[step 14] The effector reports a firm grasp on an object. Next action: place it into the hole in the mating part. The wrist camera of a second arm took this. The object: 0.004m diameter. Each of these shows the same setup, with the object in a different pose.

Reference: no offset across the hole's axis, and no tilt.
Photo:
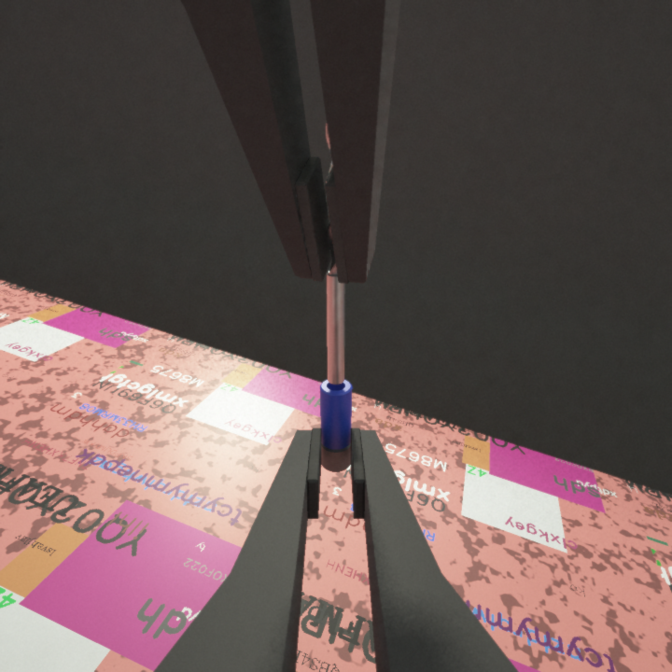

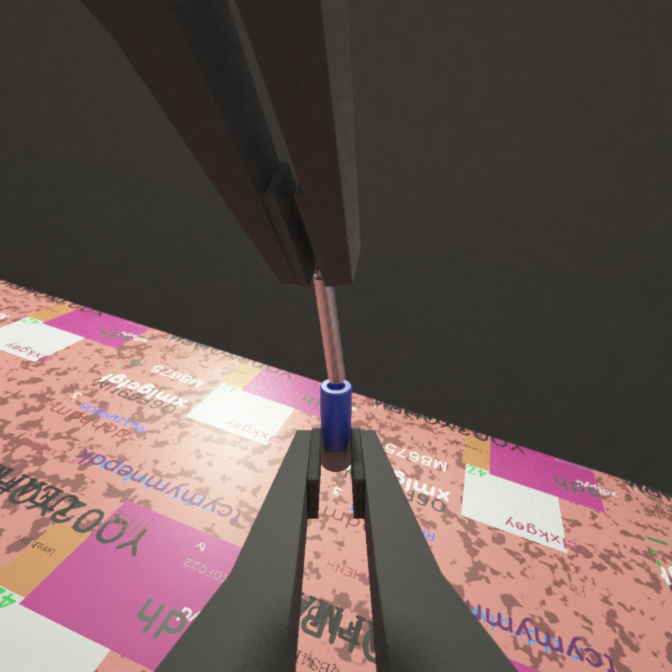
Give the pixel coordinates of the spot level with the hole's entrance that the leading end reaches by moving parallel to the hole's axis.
[337, 387]
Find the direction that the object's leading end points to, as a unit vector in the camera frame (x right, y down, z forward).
[0.11, 0.86, 0.50]

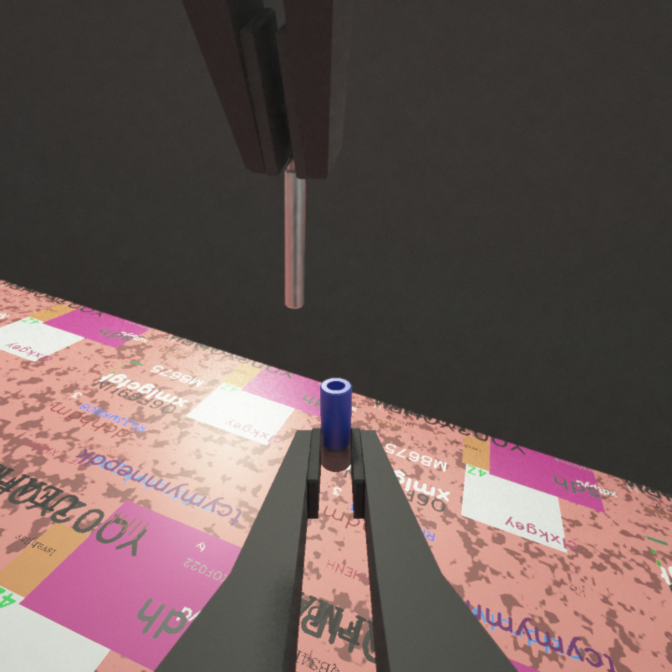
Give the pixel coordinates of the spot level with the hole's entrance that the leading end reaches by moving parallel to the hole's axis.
[298, 397]
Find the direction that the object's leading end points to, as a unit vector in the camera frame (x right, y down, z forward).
[-0.05, 0.89, 0.46]

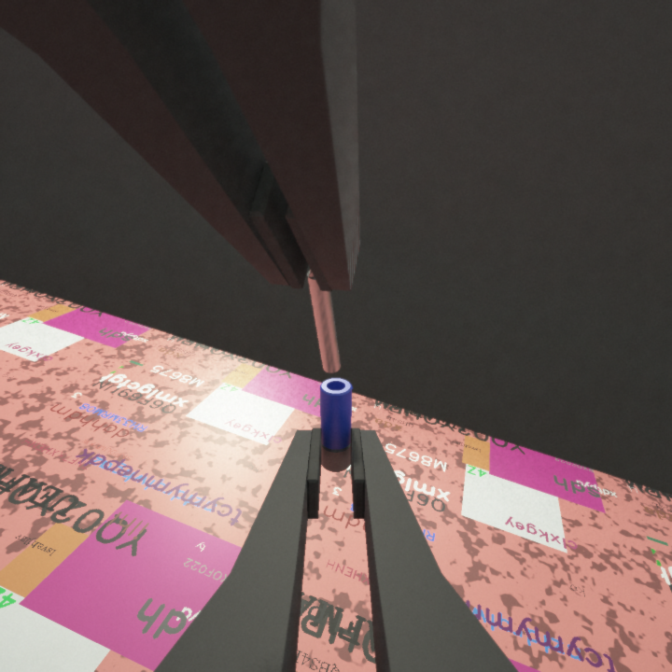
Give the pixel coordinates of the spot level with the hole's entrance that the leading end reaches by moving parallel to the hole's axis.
[332, 393]
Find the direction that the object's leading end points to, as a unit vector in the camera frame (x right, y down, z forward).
[0.09, 0.71, 0.70]

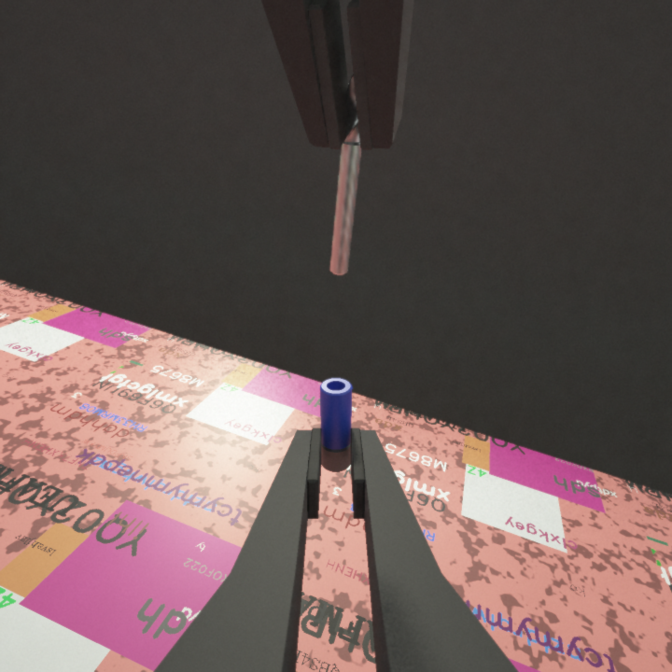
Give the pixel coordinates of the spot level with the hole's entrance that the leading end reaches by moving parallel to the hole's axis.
[338, 379]
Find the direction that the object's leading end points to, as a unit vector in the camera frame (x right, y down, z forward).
[-0.09, 0.84, 0.53]

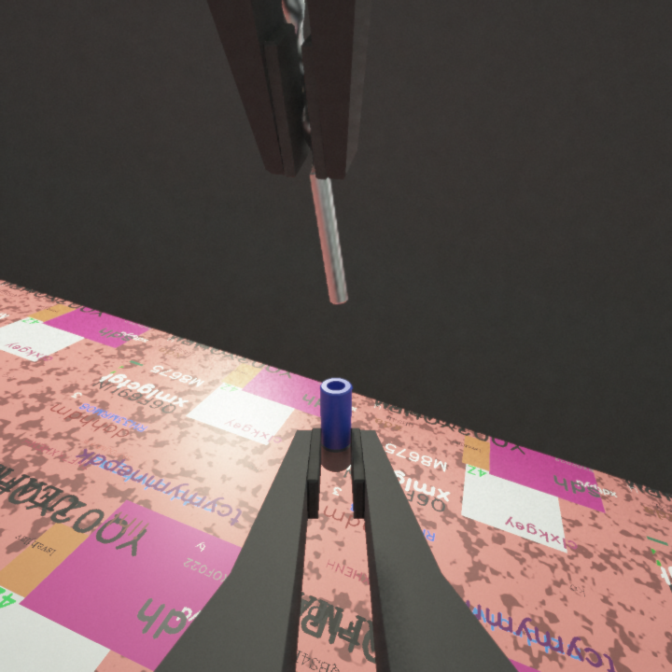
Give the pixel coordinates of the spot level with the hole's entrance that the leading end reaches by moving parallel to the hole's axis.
[339, 388]
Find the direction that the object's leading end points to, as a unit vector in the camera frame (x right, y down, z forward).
[0.15, 0.91, 0.38]

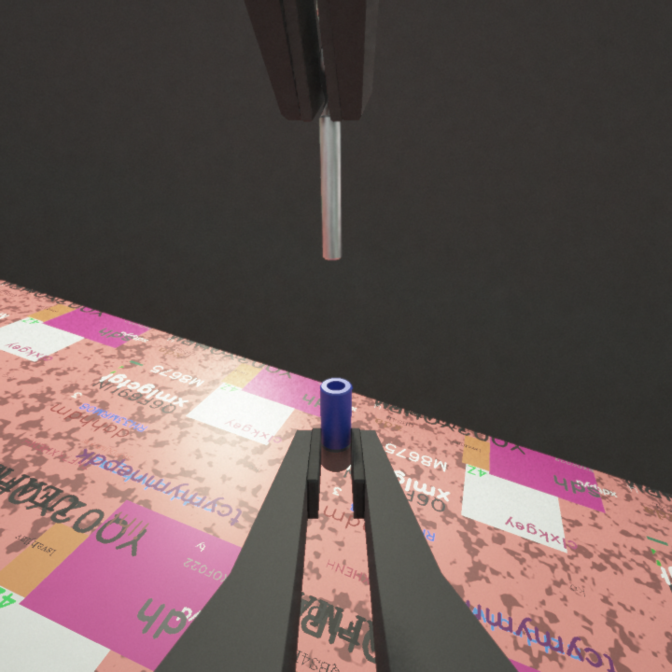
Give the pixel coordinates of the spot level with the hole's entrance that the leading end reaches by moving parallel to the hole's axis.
[332, 388]
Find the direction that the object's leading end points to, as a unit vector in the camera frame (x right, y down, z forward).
[0.02, 0.94, 0.35]

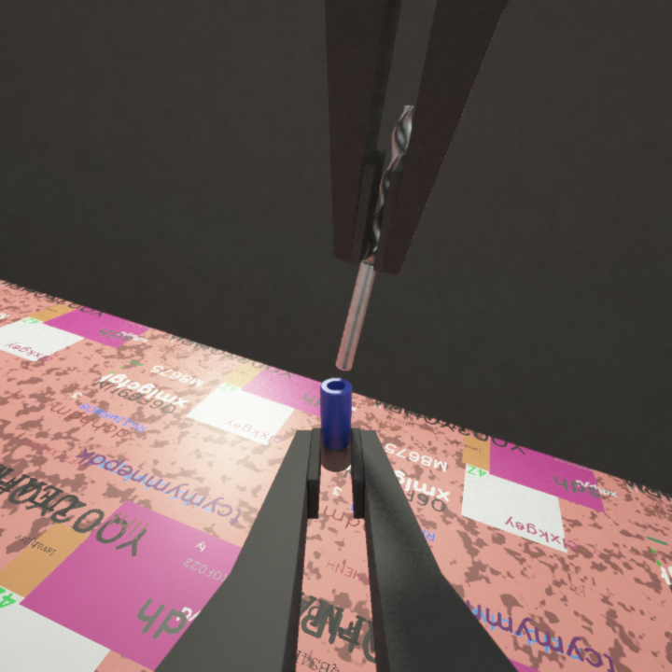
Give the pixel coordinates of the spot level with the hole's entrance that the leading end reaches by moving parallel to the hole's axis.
[343, 374]
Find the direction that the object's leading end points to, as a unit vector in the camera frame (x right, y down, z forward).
[-0.22, 0.92, 0.33]
